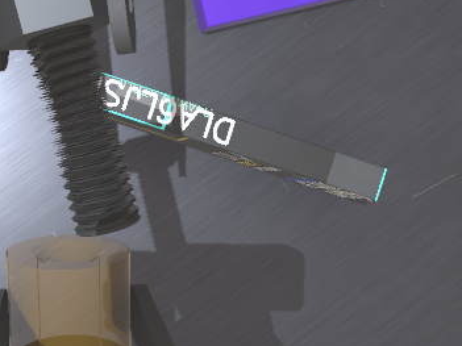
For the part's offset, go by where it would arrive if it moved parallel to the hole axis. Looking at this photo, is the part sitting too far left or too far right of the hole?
It's sitting too far right.
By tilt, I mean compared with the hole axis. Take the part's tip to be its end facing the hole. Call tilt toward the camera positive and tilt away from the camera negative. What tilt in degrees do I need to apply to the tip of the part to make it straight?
-3°
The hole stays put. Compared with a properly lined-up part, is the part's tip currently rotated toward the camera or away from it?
The tip is rotated 3° toward the camera.
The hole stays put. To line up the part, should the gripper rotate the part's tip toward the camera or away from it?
Rotate the tip 3° away from the camera.
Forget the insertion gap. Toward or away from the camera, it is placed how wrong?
Too much toward the camera
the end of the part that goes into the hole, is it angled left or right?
right
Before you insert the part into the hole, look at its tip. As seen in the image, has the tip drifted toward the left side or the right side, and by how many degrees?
The right side, 13 degrees
